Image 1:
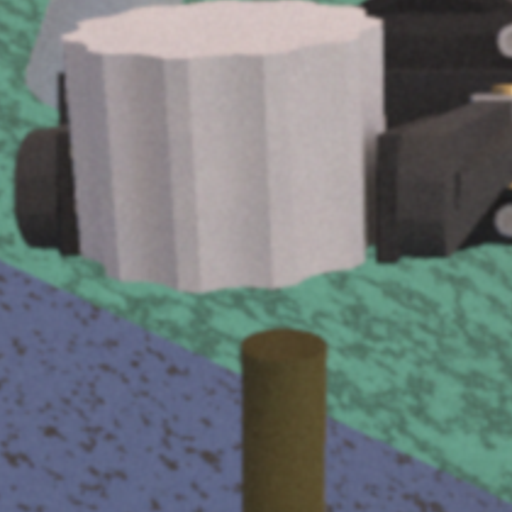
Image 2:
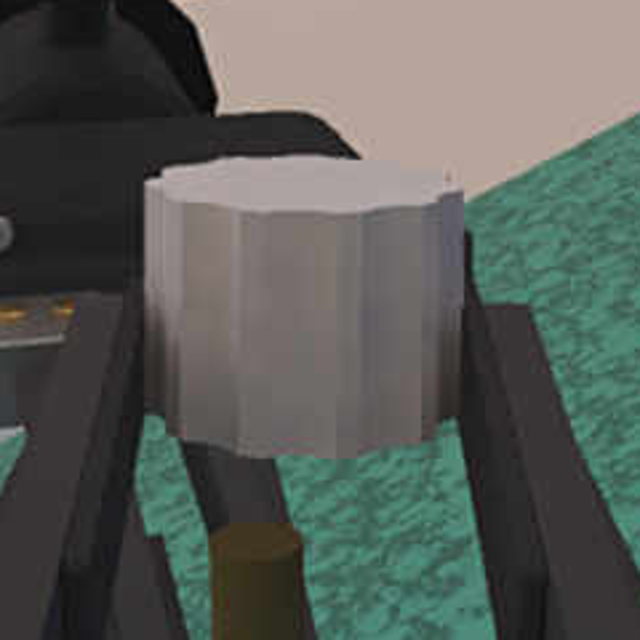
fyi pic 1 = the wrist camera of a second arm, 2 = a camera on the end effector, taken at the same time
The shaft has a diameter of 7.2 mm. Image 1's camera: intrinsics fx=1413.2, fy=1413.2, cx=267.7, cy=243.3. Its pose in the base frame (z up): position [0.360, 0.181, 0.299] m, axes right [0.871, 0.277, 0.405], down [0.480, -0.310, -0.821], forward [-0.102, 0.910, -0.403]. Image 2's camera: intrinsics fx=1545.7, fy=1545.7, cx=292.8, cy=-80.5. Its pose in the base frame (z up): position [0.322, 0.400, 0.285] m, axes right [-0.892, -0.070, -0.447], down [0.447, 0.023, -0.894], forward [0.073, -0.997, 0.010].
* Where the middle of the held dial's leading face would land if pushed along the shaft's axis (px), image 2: (306, 528)
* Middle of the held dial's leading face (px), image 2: (302, 403)

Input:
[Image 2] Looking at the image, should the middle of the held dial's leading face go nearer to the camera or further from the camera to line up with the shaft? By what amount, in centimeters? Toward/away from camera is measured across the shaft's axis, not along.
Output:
0.18 cm nearer

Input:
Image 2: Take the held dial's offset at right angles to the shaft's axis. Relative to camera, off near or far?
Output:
Far
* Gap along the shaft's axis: 0.97 cm
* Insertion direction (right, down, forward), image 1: [0.00, 0.95, 0.32]

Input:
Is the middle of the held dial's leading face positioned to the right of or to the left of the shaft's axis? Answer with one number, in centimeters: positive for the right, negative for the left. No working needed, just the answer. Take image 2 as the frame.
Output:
0.38

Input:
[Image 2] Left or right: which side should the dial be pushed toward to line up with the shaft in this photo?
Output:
left
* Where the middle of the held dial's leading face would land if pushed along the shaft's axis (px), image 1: (234, 349)

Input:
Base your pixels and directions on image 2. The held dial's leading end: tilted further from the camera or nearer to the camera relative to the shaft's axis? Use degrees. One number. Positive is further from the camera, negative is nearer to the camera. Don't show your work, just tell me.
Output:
-1
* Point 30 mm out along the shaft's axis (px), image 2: (243, 144)
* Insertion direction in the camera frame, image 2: [0.03, 1.00, 0.02]
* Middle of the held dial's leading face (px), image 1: (233, 238)
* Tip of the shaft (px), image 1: (284, 344)

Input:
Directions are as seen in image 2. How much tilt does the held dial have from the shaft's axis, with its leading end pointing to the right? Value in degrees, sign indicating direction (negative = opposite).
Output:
-2

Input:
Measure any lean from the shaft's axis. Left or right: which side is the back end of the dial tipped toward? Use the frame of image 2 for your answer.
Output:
Right
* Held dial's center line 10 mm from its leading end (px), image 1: (226, 116)
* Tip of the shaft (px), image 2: (255, 540)

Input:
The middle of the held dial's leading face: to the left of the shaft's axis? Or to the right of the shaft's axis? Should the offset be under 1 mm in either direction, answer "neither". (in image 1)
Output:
Left

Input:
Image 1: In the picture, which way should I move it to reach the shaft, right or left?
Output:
right
